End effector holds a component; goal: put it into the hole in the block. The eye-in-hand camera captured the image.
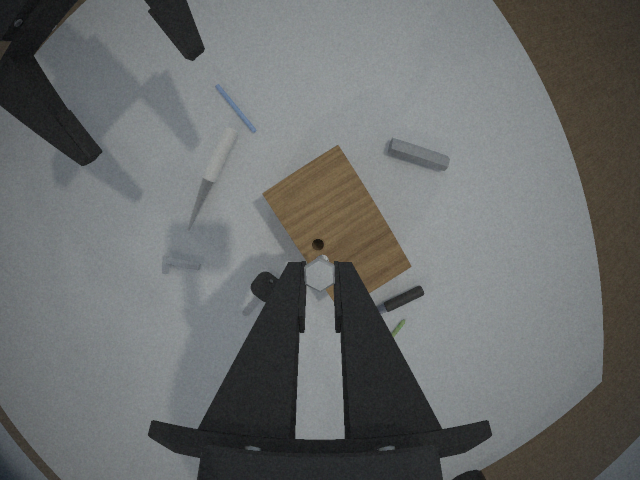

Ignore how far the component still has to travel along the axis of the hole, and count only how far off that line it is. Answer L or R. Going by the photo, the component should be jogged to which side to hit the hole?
L
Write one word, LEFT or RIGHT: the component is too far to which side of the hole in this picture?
RIGHT
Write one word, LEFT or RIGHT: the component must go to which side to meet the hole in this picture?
LEFT
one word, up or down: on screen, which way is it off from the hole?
down
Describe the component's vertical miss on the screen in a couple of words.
Too far down
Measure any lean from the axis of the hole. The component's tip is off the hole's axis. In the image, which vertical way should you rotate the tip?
Up
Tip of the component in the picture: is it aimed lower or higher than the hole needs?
lower
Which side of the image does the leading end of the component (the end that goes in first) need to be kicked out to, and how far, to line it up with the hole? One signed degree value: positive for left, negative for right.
2°
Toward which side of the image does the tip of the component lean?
Right
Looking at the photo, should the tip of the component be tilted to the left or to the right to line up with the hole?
To the left.
